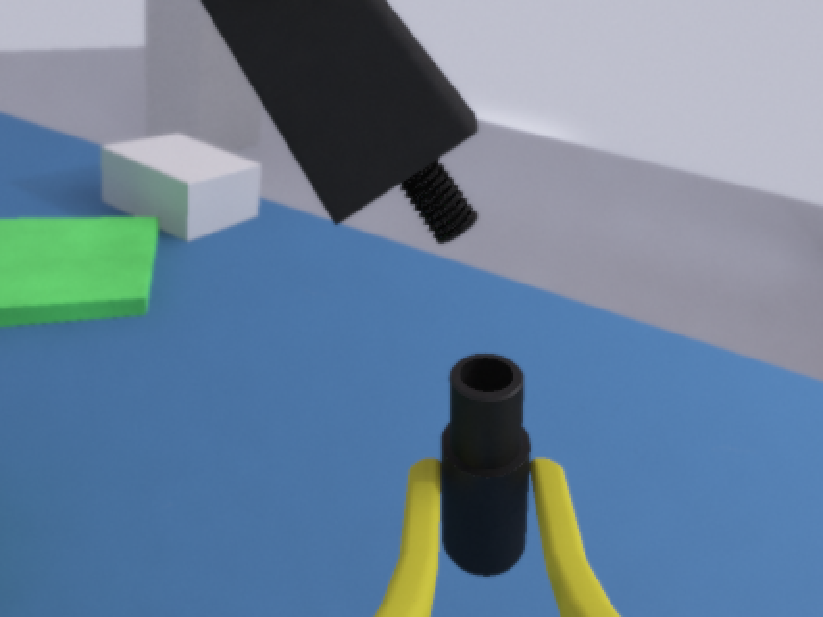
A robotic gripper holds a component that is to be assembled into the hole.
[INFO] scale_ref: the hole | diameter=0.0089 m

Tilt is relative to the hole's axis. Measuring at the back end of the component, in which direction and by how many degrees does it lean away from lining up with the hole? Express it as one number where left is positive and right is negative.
+34°
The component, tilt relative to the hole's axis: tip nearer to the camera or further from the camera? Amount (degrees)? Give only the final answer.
3 deg nearer
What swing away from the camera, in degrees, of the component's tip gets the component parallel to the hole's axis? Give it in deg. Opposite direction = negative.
3
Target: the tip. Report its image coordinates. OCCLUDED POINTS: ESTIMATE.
(458, 229)
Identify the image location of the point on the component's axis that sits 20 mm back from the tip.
(383, 122)
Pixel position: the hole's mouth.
(486, 374)
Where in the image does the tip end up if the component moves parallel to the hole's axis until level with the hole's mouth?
(458, 370)
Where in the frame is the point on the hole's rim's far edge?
(486, 357)
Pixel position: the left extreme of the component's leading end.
(438, 242)
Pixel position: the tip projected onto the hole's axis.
(489, 231)
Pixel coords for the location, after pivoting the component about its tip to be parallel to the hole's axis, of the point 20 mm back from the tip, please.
(458, 101)
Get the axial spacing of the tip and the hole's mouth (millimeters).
25.5
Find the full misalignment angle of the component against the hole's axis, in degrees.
34
